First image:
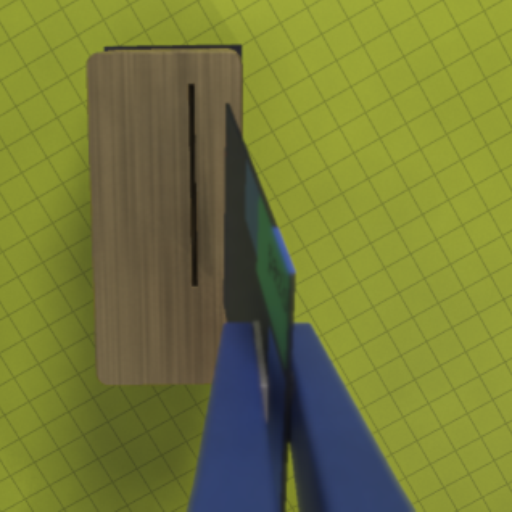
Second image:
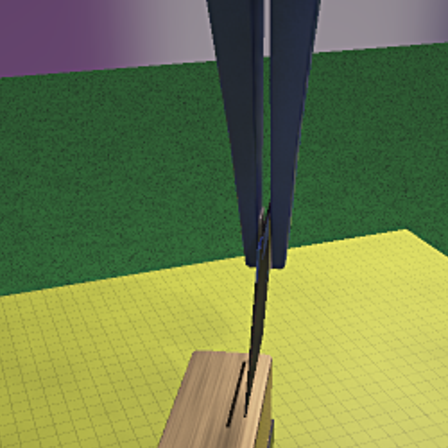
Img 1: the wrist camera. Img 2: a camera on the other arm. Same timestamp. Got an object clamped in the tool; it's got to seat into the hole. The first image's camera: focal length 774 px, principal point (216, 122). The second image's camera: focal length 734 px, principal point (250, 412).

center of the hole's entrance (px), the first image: (193, 186)
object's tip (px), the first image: (225, 207)
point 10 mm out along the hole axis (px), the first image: (191, 194)
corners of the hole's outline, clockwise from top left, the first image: (188, 87), (194, 86), (197, 284), (191, 284)
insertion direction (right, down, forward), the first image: [0.00, -0.11, 0.99]
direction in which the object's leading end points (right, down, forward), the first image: [-0.09, -0.29, 0.95]
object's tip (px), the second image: (254, 374)
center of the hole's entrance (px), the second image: (236, 392)
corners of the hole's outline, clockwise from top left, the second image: (242, 362), (245, 362), (229, 426), (226, 426)
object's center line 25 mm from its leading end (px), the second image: (257, 332)
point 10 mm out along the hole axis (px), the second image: (236, 374)
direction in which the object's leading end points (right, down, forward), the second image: [-0.06, 0.68, 0.73]
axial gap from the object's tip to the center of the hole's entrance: 12.5 mm
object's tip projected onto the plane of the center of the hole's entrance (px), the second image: (253, 397)
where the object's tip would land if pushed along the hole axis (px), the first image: (225, 196)
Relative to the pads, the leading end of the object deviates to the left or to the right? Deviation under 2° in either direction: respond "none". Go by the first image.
left
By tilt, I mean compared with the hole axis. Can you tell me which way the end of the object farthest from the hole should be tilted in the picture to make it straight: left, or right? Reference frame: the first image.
Left
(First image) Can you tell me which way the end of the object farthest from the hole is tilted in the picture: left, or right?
Right
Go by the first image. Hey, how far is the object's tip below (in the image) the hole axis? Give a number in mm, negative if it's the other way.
2.7
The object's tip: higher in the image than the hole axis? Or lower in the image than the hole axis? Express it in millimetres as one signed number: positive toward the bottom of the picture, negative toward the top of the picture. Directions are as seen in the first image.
2.7
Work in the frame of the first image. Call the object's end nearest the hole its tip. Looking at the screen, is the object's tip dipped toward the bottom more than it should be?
No
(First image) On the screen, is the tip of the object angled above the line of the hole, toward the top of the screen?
Yes
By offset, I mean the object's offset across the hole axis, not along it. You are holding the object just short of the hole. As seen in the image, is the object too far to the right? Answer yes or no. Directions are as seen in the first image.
Yes
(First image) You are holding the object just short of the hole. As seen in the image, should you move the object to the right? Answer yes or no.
No
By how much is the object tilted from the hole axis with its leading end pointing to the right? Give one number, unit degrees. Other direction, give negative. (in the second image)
-3
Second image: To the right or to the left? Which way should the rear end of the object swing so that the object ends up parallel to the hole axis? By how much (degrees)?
3° left
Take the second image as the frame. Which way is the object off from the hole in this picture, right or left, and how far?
Right, 8.1 mm
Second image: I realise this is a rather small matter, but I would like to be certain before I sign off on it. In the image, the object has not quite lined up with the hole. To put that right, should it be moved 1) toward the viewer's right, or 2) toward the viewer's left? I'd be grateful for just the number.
2
